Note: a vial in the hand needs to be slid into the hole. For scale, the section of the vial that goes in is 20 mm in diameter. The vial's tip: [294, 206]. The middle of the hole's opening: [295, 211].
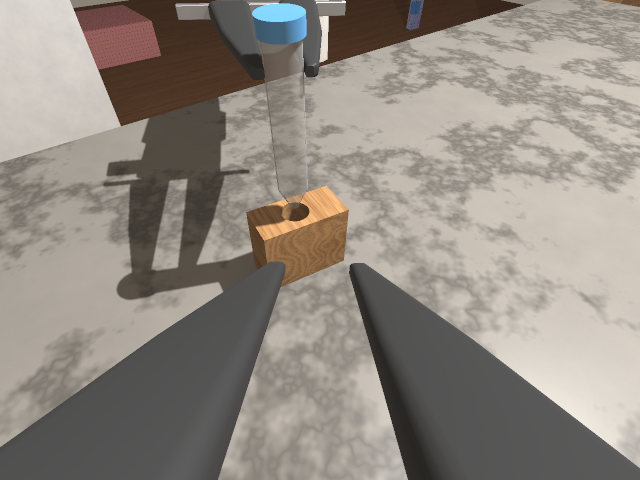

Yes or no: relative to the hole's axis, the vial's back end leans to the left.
Yes
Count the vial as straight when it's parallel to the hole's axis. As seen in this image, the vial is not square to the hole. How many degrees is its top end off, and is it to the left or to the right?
2 degrees, to the left
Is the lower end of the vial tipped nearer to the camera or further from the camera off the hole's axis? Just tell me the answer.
Further
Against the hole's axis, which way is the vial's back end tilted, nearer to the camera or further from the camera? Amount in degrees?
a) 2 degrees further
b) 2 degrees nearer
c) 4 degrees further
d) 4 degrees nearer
d
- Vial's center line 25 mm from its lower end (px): [292, 178]
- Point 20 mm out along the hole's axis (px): [294, 188]
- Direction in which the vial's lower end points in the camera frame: [0.01, 0.65, 0.76]
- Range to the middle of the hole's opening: 25.5 cm
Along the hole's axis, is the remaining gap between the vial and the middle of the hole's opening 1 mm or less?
No
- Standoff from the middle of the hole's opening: 5 mm
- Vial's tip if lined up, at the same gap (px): [294, 206]
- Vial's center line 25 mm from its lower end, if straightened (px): [293, 176]
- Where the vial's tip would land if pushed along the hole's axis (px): [294, 211]
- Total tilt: 5 degrees
